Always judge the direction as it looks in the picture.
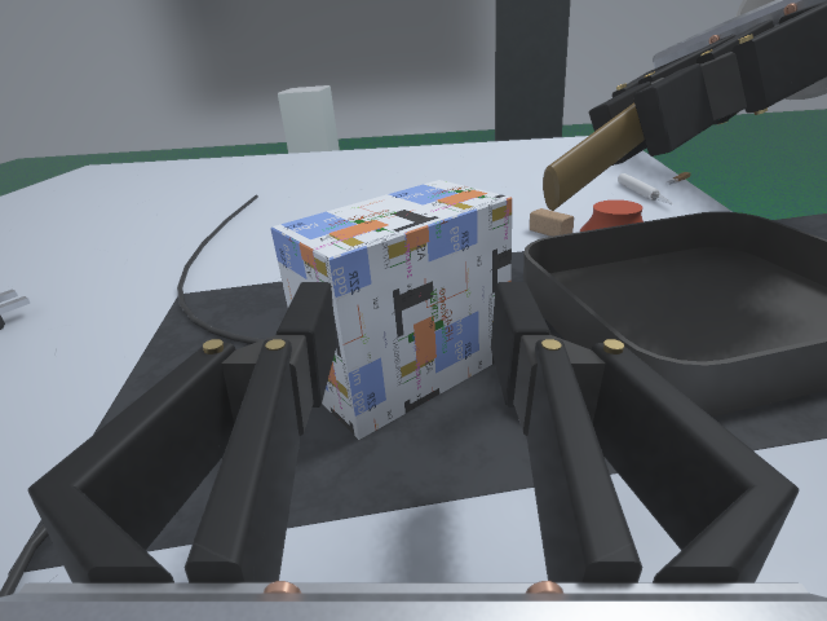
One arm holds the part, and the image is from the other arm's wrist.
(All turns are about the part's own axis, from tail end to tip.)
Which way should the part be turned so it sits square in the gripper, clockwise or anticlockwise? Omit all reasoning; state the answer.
Anticlockwise
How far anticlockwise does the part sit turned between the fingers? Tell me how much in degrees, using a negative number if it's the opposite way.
-28
